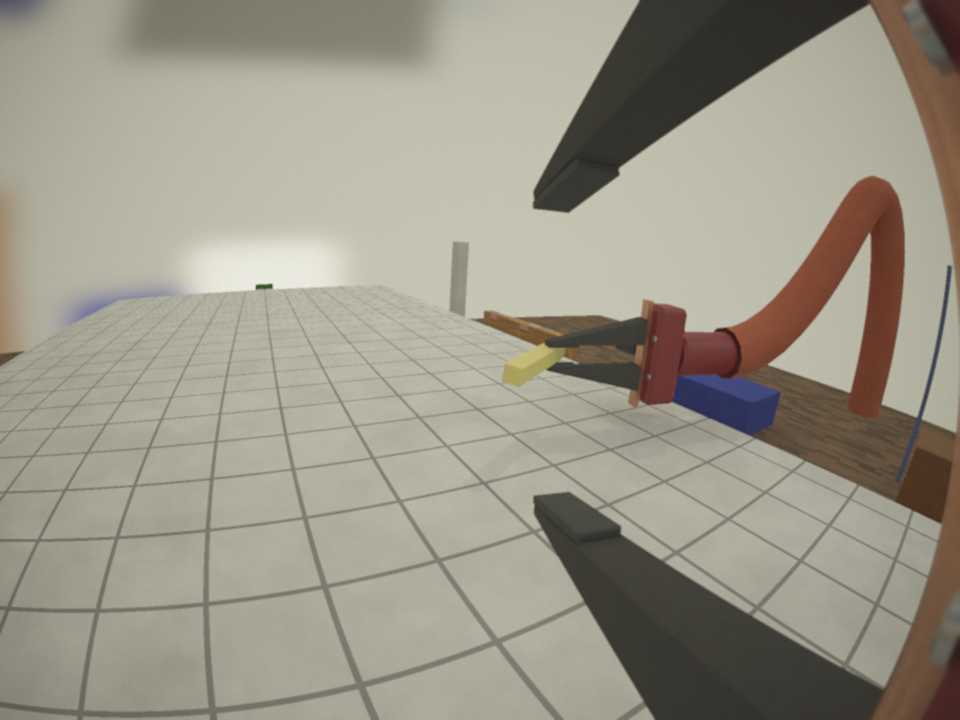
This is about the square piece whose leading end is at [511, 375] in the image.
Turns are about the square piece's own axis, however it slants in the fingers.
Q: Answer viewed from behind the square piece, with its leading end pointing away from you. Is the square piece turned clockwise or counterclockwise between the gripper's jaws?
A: counterclockwise
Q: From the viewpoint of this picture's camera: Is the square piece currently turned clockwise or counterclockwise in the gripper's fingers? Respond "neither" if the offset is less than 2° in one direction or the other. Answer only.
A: clockwise
